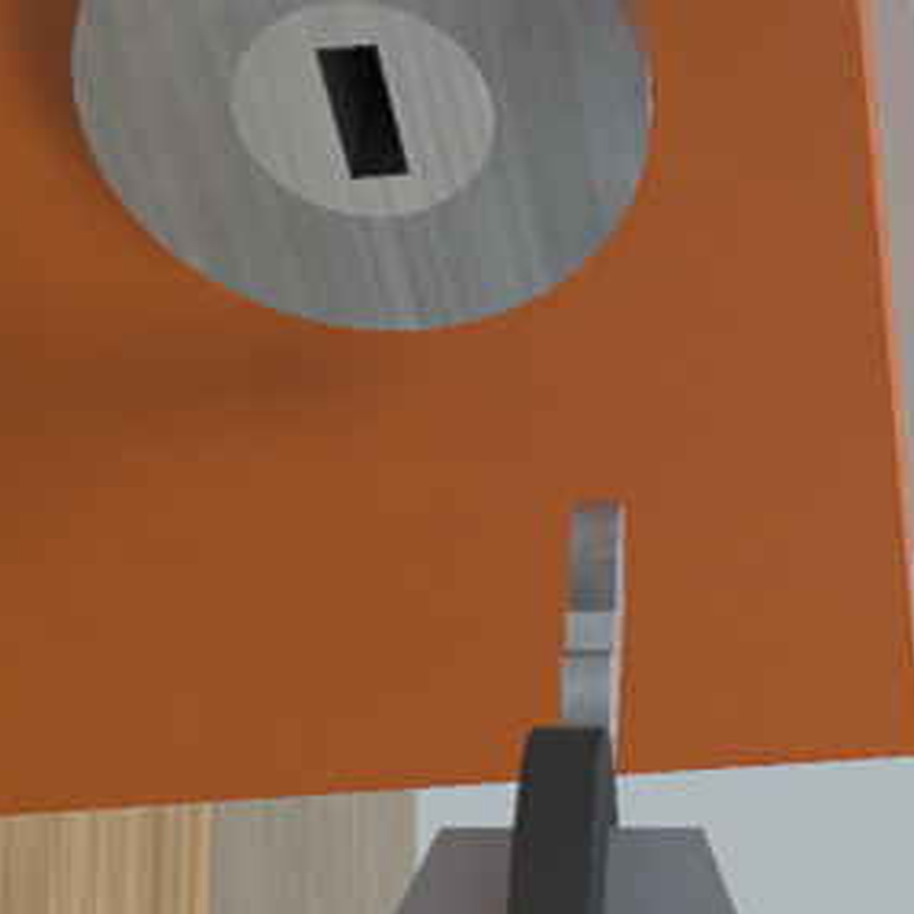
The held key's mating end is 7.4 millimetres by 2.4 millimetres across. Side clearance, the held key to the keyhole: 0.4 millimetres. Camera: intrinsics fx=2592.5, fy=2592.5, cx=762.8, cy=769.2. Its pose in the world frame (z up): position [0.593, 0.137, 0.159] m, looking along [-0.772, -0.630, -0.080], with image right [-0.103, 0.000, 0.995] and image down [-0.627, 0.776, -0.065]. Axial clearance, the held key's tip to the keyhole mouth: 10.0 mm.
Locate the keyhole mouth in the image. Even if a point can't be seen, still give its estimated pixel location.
(363, 112)
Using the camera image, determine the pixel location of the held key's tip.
(601, 514)
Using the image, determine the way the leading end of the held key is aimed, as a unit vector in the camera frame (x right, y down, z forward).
[0.01, -0.77, 0.63]
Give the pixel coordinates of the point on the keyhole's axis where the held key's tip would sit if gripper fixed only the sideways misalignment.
(343, 238)
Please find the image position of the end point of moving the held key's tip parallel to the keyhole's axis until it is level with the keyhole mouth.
(608, 390)
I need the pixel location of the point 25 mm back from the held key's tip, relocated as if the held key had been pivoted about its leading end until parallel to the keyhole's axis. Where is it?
(581, 880)
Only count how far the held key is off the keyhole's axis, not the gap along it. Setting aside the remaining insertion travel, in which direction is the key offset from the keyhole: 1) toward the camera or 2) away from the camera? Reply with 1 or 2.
2
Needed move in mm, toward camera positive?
17 mm
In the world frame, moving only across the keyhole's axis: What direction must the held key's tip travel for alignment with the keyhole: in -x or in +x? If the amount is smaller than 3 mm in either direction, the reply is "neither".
+x
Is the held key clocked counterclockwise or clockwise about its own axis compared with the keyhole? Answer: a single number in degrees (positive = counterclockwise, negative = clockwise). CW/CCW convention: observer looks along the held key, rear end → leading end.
-6
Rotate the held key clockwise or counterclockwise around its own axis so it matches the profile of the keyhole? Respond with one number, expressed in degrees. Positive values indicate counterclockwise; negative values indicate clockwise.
6
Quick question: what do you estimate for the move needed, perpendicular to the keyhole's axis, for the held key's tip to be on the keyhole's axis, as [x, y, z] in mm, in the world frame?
[20.4, 0.0, -9.7]
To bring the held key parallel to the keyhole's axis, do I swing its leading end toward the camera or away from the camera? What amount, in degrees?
0 degrees
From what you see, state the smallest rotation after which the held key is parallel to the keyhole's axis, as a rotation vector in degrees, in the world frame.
[0, 0, 0]
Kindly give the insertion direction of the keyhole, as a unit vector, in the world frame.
[0.00, -1.00, 0.00]
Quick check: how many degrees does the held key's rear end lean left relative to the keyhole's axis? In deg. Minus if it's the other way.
0
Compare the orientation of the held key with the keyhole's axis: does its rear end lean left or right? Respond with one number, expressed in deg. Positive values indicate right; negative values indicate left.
0
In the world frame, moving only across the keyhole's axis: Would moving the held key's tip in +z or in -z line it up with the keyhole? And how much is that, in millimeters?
-z, 10 mm
